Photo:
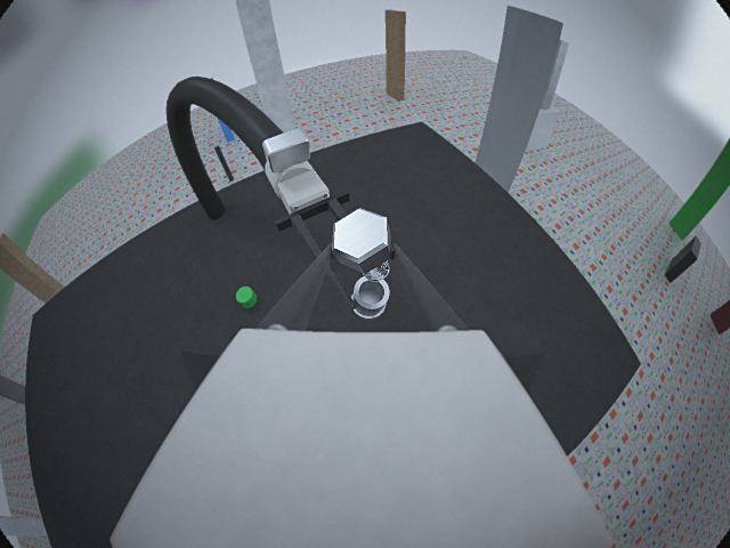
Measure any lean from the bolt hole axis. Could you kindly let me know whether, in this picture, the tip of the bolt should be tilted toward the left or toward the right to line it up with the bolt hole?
The tip should be tilted toward the left.
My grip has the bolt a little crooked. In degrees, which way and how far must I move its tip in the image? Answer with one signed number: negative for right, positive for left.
16°
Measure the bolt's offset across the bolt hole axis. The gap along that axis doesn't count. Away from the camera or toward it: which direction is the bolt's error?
Away from the camera.
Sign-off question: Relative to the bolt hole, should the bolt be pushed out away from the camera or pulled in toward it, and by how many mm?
In toward the camera, 6.3 mm
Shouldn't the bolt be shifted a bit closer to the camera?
Yes
